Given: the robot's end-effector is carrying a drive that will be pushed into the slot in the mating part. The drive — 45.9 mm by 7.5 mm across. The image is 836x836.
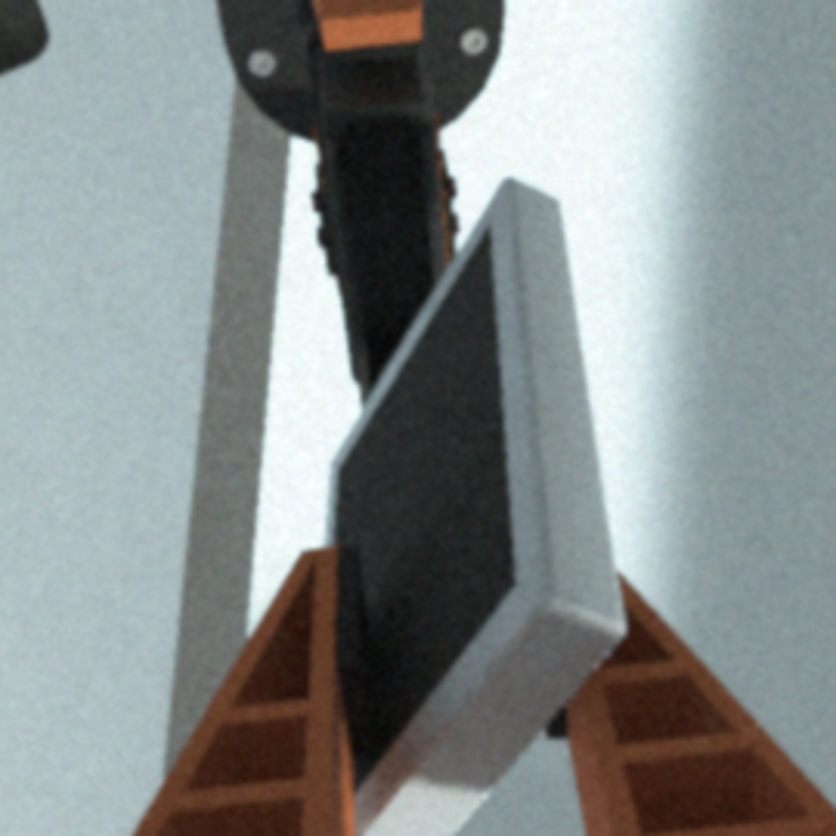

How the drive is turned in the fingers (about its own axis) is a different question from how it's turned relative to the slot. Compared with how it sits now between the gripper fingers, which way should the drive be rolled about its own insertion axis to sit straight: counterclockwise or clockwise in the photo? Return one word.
counterclockwise
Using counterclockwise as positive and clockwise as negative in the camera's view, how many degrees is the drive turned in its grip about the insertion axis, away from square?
-32°
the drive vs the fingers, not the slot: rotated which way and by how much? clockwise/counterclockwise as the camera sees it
clockwise, 32°
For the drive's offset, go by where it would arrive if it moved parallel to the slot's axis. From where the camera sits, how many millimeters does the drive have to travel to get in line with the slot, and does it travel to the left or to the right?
4.2 mm, to the left
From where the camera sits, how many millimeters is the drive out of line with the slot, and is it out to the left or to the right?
4.2 mm, to the right
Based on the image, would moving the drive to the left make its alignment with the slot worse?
No
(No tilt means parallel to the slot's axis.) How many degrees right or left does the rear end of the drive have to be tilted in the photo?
5° right.
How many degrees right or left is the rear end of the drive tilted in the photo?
5° left.
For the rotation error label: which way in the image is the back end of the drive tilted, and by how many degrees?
Left, 5°
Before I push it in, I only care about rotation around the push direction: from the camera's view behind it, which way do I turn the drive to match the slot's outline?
Counterclockwise
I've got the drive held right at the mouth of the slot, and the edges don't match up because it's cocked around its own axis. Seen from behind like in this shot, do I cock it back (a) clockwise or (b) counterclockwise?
b
